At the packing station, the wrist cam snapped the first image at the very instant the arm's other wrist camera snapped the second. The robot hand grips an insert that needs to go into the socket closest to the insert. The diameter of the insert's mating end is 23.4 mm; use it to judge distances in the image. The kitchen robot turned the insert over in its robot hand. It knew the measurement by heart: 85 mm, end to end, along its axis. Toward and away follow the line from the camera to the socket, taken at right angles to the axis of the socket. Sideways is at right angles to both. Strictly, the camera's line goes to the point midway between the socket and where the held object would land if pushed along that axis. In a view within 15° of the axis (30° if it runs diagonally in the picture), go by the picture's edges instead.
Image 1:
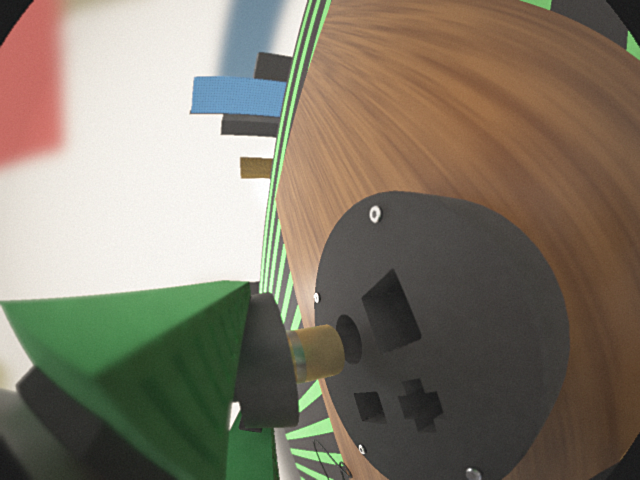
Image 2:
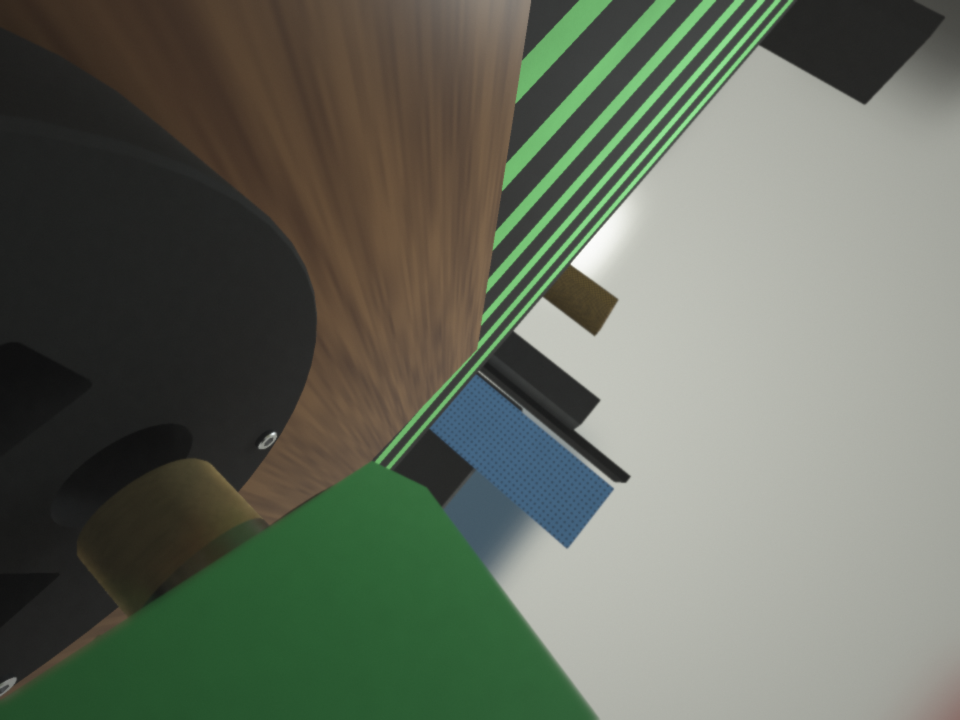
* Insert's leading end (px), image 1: [332, 349]
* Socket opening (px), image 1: [347, 339]
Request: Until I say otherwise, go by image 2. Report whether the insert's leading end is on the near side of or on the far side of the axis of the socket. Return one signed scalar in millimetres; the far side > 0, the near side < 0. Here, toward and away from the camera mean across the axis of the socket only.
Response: -2
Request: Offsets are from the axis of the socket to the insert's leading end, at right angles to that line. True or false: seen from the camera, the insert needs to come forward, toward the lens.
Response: False
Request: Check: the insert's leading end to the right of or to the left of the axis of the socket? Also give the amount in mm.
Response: 1 mm left
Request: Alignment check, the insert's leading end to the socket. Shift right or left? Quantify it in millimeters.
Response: 1 mm right
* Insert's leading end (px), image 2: [148, 505]
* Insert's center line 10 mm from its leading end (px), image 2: [183, 544]
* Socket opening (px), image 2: [129, 474]
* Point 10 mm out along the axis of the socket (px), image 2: [162, 510]
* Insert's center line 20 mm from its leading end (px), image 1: [289, 357]
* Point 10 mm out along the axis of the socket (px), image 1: [328, 344]
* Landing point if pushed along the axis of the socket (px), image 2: [118, 473]
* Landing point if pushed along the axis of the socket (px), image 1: [349, 345]
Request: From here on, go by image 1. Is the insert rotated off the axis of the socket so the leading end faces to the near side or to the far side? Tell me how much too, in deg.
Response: 0.8° to the far side
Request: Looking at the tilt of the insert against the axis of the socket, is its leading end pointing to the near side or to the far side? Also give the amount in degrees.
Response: 0.8° to the far side
